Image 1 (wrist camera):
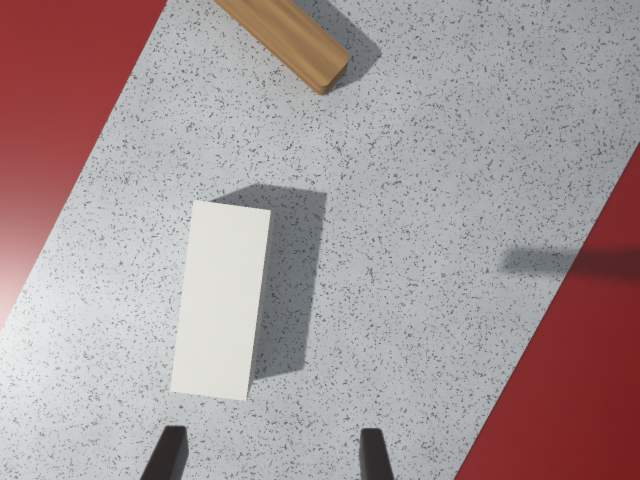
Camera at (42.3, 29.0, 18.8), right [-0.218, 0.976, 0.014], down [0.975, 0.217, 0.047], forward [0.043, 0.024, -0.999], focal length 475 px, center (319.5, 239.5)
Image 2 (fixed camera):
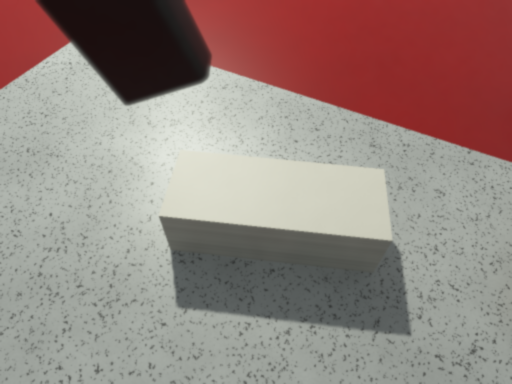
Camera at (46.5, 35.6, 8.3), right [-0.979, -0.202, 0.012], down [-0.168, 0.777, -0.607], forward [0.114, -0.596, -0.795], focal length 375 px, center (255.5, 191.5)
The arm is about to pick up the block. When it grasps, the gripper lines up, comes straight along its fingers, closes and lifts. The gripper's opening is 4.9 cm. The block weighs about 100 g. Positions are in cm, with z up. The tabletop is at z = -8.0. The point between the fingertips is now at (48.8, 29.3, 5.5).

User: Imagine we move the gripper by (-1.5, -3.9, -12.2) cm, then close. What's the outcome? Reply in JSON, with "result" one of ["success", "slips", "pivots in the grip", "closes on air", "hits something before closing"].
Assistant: {"result": "success"}

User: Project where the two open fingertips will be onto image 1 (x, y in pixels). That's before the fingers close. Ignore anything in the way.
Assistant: (183, 292) and (274, 293)
